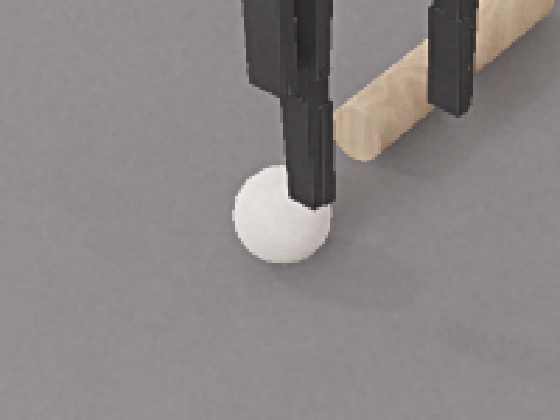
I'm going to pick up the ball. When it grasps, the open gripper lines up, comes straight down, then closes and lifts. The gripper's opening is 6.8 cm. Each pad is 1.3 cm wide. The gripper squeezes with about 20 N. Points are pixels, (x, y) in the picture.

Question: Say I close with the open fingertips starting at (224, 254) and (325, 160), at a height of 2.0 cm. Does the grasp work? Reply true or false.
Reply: true
